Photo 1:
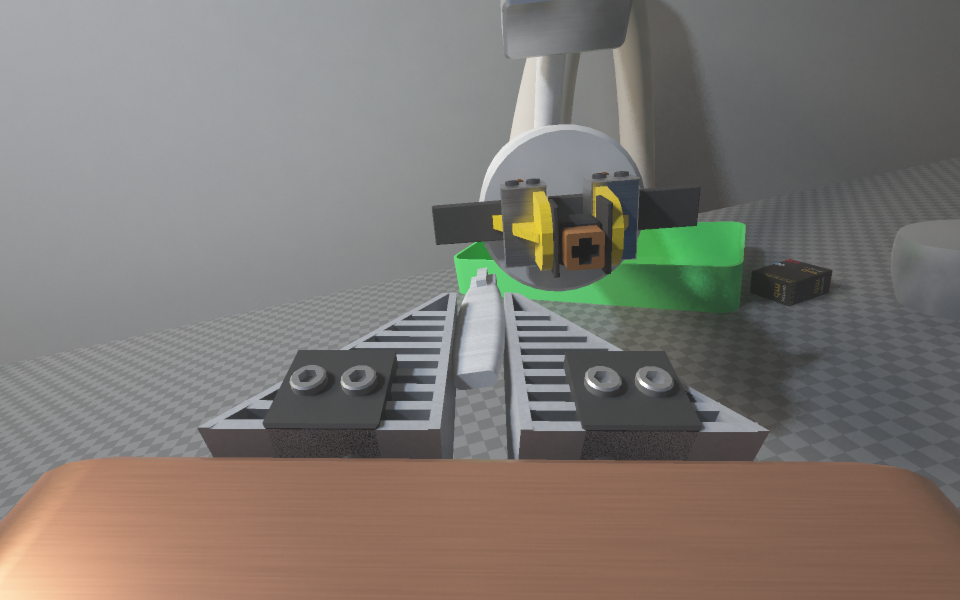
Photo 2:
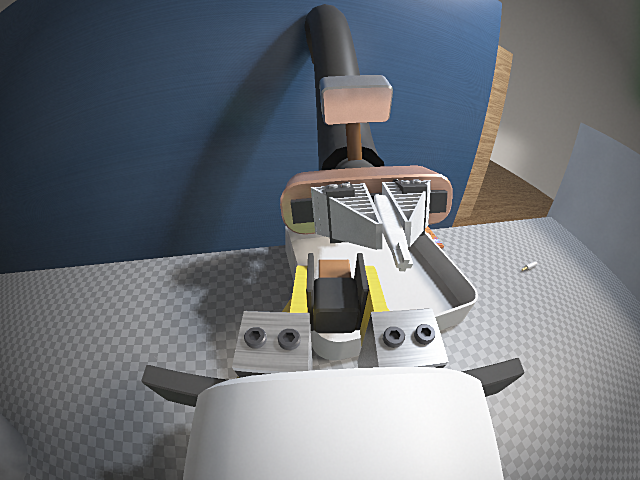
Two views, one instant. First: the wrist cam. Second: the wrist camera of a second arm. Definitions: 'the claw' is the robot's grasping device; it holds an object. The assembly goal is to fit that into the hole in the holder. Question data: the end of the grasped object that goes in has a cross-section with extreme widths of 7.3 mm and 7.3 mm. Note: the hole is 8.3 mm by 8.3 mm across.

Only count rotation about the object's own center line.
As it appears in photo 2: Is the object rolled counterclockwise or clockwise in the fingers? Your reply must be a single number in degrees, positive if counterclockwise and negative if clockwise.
-10
